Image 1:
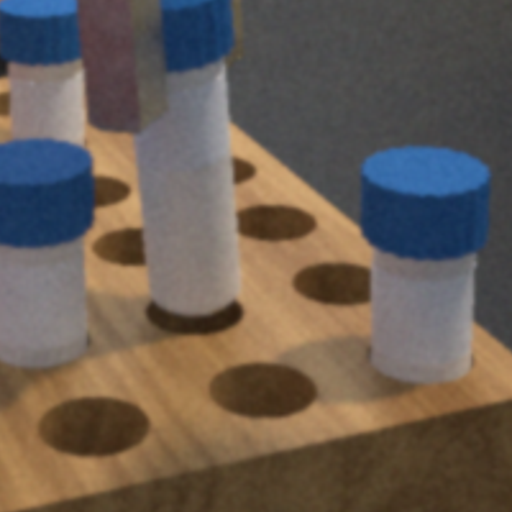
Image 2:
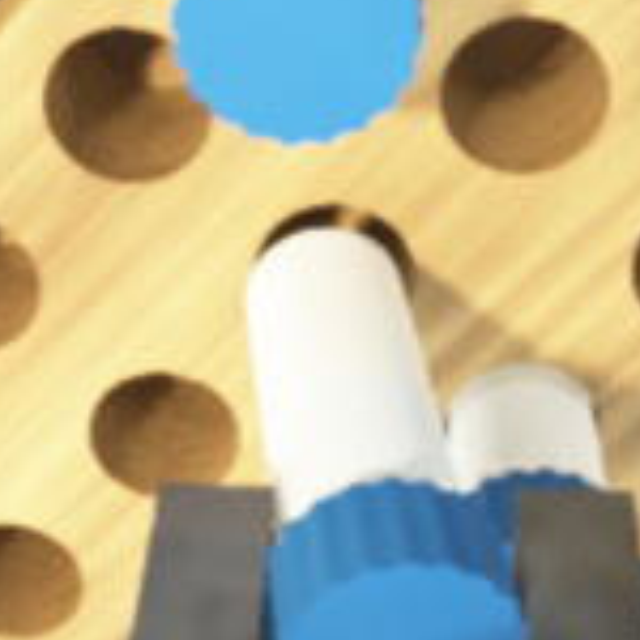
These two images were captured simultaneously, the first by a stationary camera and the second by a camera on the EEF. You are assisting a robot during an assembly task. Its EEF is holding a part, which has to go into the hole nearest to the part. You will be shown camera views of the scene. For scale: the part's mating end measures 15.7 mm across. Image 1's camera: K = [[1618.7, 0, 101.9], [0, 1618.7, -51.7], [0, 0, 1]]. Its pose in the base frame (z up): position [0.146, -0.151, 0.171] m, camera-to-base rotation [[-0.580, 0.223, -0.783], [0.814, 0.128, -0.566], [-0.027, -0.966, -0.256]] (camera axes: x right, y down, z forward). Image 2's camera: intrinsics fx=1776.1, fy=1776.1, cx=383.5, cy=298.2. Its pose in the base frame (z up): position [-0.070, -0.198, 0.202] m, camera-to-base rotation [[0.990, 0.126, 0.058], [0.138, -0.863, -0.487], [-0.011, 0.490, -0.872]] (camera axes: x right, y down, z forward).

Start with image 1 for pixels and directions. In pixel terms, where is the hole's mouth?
(194, 311)
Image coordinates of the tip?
(195, 291)
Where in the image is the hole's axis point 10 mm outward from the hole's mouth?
(193, 257)
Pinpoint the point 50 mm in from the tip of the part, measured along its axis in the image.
(171, 24)
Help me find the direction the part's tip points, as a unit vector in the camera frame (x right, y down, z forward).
[0.10, 0.92, 0.37]
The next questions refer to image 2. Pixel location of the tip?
(323, 293)
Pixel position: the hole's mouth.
(334, 276)
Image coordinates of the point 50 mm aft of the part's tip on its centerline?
(390, 607)
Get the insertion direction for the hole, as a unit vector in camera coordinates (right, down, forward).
[0.01, -0.49, 0.87]
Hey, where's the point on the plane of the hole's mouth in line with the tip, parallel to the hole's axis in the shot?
(324, 277)
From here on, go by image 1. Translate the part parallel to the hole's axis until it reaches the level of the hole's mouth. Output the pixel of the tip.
(195, 308)
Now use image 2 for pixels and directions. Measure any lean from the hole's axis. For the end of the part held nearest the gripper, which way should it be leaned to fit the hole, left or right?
left
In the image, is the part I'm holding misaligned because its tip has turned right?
No
